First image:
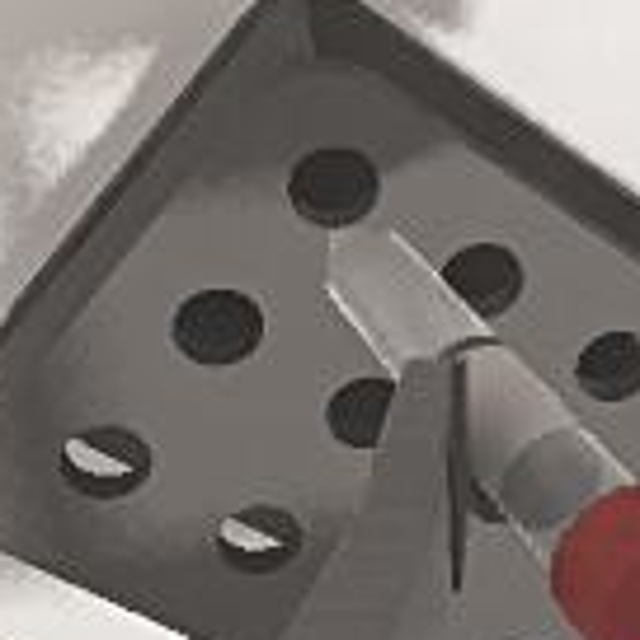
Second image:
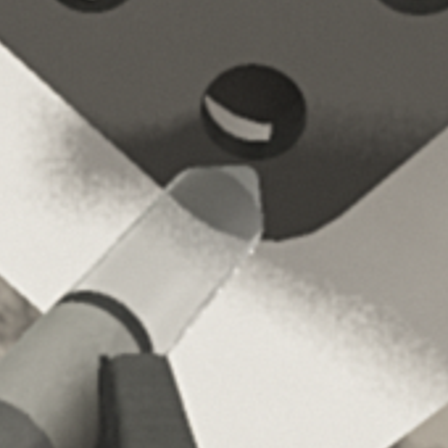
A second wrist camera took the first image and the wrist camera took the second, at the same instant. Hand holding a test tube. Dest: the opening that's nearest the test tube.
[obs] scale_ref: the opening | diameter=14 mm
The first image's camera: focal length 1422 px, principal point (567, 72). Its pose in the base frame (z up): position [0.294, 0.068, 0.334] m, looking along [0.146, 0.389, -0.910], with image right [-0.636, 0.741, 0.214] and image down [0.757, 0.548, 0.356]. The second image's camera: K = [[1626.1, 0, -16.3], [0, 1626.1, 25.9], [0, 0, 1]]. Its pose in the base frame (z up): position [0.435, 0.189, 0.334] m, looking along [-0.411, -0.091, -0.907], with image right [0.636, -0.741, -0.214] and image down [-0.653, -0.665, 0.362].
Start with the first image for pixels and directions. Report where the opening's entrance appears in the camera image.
(334, 187)
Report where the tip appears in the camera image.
(340, 237)
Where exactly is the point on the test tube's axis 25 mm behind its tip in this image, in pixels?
(410, 317)
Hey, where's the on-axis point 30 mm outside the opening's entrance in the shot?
(348, 283)
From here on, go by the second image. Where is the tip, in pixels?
(245, 177)
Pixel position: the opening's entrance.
(253, 112)
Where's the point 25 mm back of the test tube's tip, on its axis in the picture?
(165, 269)
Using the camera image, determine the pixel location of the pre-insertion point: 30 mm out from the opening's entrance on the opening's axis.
(237, 219)
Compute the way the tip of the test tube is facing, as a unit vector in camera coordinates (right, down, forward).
[0.49, -0.33, 0.81]
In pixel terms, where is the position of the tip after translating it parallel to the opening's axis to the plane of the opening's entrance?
(255, 117)
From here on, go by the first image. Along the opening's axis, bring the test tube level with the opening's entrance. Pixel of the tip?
(332, 183)
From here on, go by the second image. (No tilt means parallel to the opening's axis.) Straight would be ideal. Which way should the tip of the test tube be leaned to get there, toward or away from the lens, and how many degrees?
Away from the lens, 2°
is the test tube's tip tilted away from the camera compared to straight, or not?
no
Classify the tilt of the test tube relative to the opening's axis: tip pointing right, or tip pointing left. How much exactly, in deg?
17° right
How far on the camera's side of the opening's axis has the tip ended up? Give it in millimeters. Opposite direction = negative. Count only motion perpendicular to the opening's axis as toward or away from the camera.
-0.7
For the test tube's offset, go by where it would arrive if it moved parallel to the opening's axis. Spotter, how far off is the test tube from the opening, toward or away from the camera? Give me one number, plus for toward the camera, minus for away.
-0.7 mm
